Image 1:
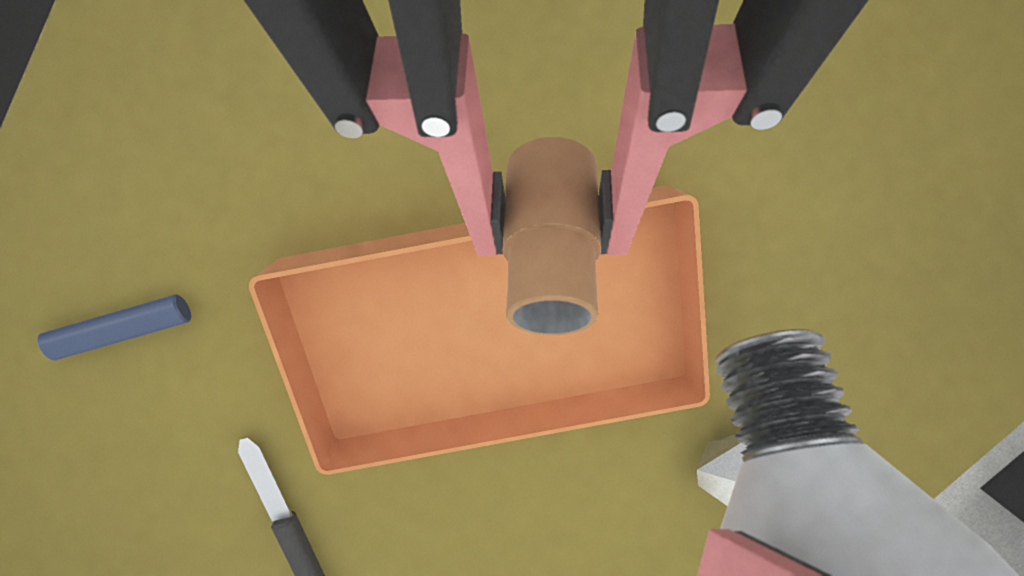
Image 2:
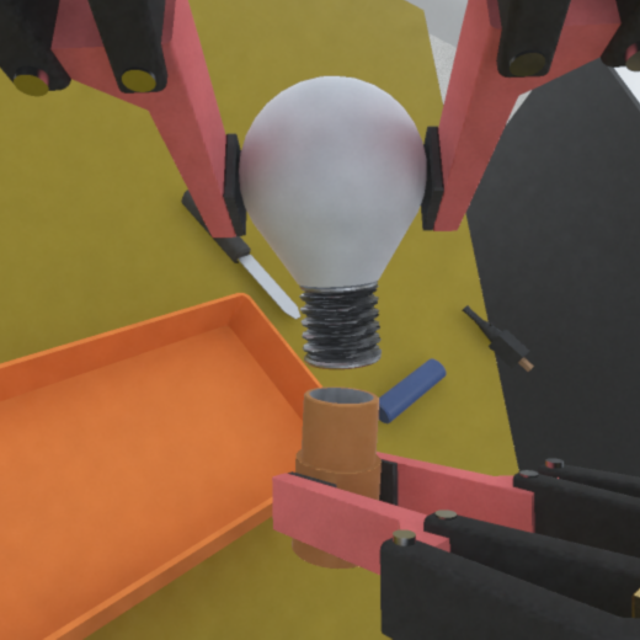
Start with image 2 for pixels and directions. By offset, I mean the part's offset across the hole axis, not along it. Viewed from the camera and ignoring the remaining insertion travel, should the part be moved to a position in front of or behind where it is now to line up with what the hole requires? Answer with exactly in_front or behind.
behind
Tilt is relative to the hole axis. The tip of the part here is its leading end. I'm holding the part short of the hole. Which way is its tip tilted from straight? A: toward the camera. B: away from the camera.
B
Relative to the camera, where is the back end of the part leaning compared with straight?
Toward the camera
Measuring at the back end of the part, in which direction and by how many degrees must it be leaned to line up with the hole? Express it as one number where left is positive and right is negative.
-6°
